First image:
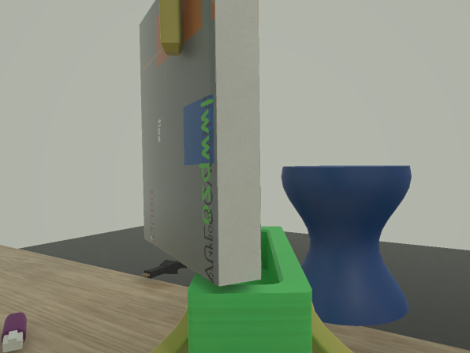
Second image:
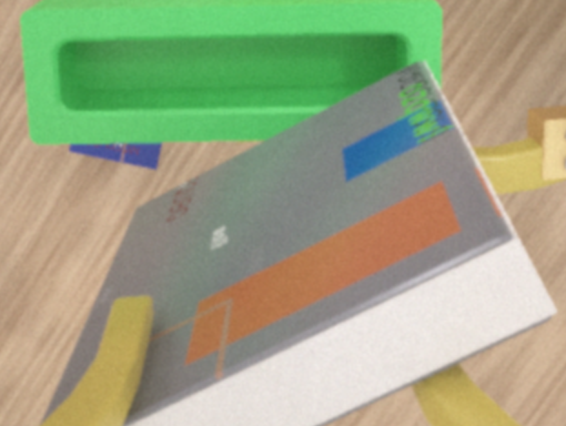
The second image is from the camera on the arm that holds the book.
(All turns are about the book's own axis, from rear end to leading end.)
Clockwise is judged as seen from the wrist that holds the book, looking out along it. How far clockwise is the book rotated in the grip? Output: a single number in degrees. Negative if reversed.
-28
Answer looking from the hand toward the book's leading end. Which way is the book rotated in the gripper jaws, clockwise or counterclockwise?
counterclockwise
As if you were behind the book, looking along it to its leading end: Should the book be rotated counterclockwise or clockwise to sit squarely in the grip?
clockwise
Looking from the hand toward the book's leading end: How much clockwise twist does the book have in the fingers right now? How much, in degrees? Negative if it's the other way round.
-28
